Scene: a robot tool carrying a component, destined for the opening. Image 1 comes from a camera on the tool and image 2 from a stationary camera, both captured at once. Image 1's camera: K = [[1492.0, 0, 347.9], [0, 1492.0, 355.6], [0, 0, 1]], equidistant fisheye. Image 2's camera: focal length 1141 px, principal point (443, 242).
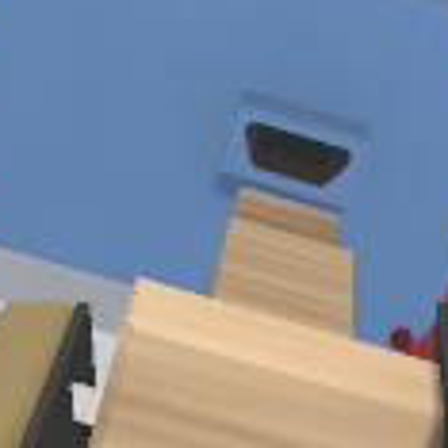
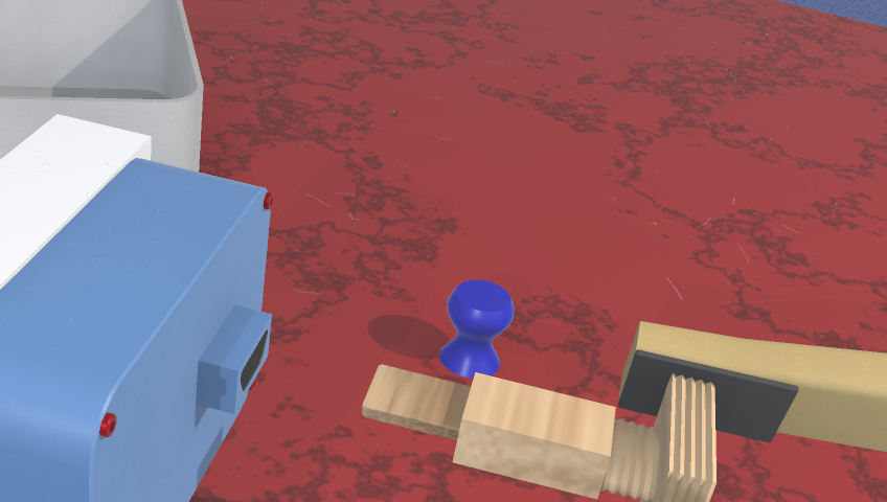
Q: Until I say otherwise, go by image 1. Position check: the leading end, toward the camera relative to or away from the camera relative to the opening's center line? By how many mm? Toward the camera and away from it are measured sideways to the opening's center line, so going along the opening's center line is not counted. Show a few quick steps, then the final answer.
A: Image 1: leading end at (286, 216), opening at (294, 156)
Image 2: leading end at (369, 392), opening at (253, 362)
Let g be the gap along the axis, d the offset away from image 1's camera, and s the offset to the right in image 1
s ≈ -0.2 mm
In image 1 it looks 9.6 mm out along the axis: 0.33 g + 0.94 d = 9.6
In image 2 it looks 28.2 mm out along the axis: 0.98 g + 0.17 d + 0.14 s = 28.2
Solving: g = 28.8 mm, d = 0.1 mm
Answer: Away, 0.1 mm

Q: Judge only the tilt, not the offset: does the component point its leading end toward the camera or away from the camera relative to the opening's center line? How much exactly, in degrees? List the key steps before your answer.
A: Leading end at (286, 216)
50 mm back along its center line: (268, 357)
If it were straight, that would be at (268, 357)
The difference has a component of 0.4 px toward the camera
At about 6.92 px/mm, that's 0.4 / 6.92 = 0.1 mm
Its back end leans asin(0.1 / 50) = 0° that way
Answer: 0°
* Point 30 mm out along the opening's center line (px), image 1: (286, 218)
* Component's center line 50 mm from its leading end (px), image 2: (575, 444)
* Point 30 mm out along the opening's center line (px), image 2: (374, 393)
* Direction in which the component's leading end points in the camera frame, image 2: [-0.97, -0.23, 0.09]
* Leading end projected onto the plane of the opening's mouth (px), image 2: (253, 363)
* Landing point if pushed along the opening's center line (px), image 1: (293, 156)
